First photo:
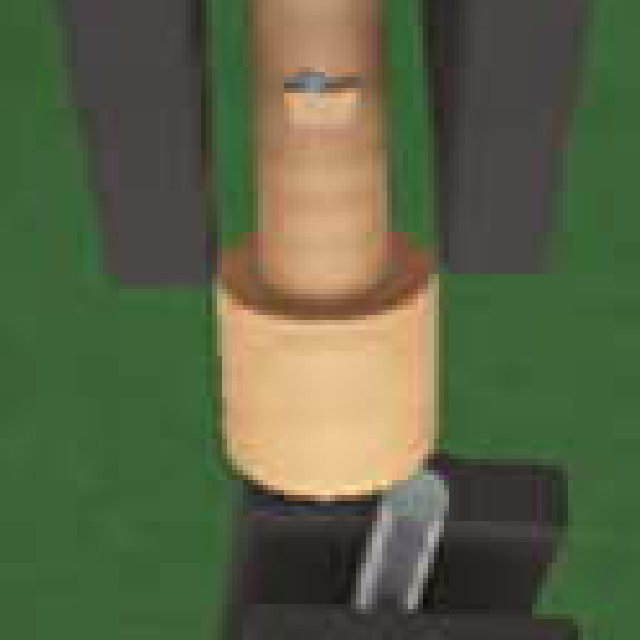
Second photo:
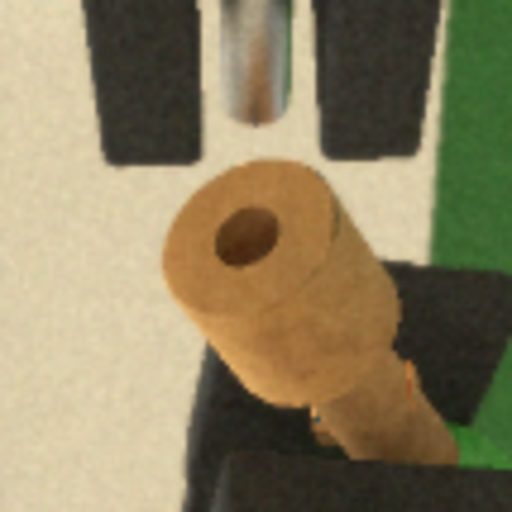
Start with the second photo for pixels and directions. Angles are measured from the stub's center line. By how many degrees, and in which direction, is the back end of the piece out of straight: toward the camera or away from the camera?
8°, toward the camera

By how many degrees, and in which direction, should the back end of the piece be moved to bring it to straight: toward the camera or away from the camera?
8°, away from the camera

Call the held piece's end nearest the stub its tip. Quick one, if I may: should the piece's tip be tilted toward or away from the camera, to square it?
Toward

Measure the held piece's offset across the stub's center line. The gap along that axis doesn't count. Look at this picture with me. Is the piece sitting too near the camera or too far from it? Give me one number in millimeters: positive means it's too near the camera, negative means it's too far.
+7.3 mm

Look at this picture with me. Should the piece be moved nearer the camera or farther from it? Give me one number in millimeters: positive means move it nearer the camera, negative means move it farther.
-7.3 mm

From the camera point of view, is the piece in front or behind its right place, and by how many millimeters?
In front, 7.3 mm

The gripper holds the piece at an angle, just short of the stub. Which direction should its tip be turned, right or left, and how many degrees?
Right, 24 degrees

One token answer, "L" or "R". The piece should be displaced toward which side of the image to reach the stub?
R

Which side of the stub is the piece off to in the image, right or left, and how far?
Left, 0.7 mm

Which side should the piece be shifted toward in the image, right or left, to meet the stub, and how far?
Right, 0.7 mm
